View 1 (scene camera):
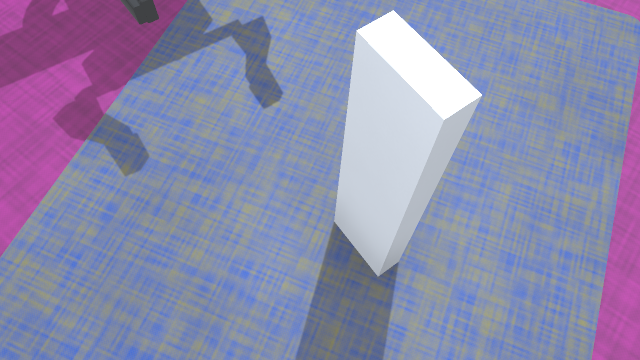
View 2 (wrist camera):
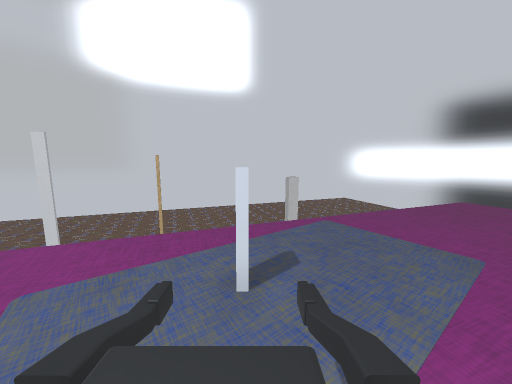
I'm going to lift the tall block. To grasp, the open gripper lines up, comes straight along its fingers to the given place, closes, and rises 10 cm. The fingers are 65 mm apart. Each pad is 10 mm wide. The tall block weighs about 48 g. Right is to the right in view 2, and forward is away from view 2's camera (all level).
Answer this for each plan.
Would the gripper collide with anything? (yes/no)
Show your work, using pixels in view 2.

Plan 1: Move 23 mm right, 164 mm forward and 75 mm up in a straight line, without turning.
Path of the gripper's tip: (235, 291) to (265, 156)
Height above the table: 65 mm to 140 mm
After 167 mm, the body of the gripper hits the tall block at (235, 167).
Answer: yes
